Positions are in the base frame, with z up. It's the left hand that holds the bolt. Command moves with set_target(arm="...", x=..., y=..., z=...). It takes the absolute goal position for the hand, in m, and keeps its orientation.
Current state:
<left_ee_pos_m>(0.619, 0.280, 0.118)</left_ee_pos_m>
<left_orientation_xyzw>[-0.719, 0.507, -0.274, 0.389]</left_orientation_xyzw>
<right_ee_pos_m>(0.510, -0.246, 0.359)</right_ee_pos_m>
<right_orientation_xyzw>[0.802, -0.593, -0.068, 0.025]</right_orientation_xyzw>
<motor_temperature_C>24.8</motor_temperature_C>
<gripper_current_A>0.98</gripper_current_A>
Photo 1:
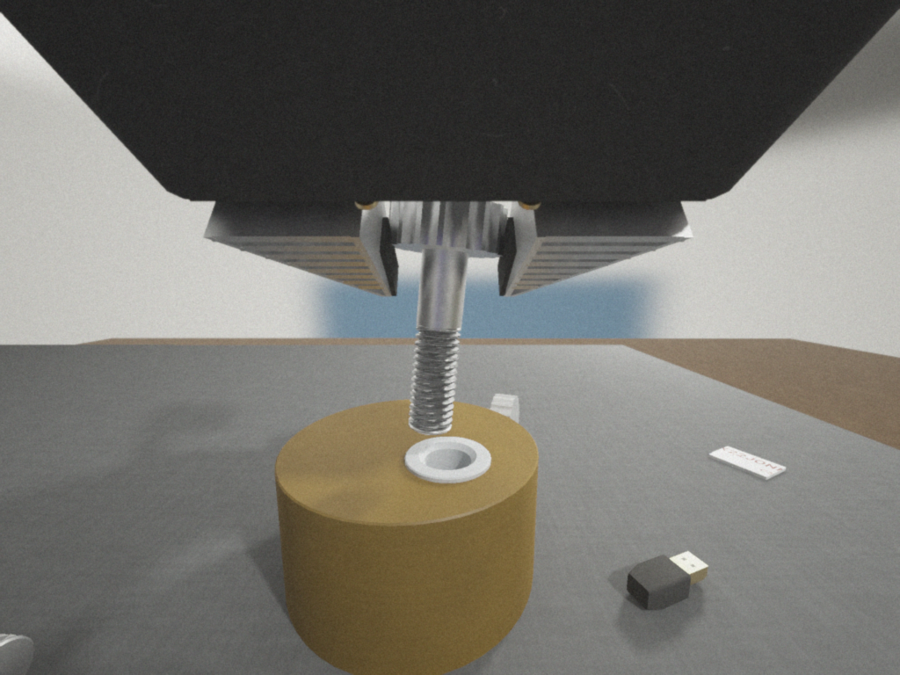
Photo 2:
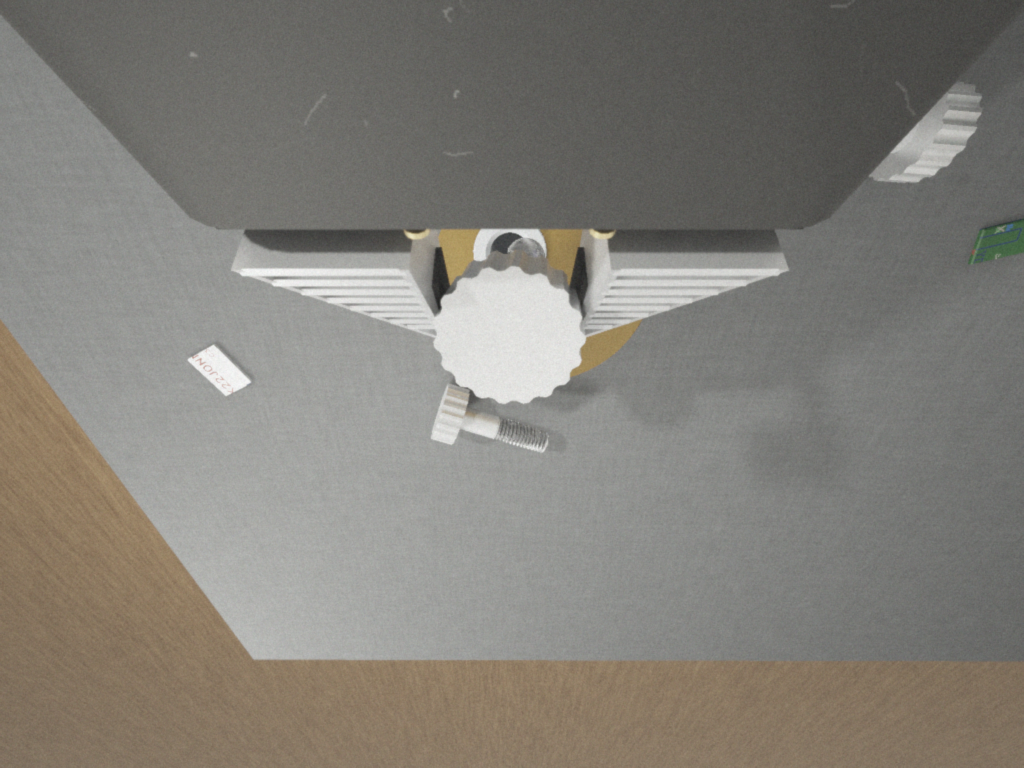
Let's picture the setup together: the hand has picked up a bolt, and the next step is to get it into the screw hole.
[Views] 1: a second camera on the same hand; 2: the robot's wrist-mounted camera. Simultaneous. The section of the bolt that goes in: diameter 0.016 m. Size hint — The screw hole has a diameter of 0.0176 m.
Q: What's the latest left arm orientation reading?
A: [-0.719, 0.507, -0.274, 0.389]
